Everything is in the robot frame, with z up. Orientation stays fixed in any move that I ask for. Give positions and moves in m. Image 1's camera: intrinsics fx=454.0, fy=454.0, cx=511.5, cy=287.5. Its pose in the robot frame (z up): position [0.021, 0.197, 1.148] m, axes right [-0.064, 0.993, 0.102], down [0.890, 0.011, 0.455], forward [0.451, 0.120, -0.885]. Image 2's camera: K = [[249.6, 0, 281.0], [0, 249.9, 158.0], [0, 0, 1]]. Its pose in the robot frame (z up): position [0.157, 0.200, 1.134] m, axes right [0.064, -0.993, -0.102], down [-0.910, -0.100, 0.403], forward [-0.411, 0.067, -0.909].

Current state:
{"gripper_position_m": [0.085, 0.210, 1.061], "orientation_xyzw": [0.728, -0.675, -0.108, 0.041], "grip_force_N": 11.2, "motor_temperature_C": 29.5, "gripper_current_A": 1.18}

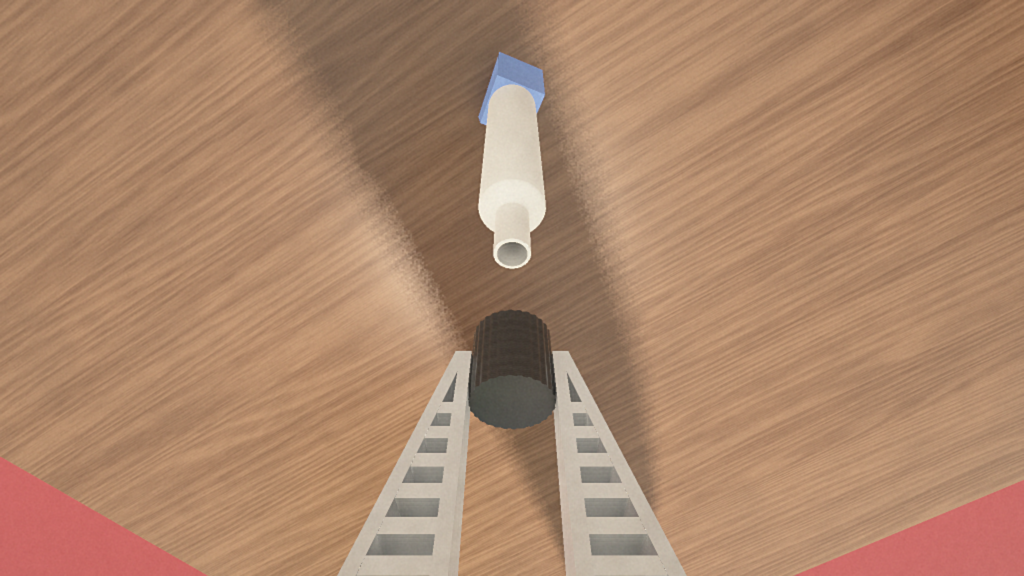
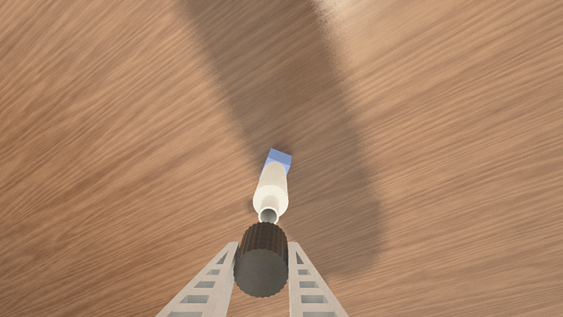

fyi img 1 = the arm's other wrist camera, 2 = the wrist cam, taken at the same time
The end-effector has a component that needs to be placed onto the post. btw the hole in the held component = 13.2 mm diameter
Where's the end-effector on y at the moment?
0.210 m
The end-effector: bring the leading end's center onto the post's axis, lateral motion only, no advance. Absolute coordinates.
[0.084, 0.210, 1.061]
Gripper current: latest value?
1.18 A
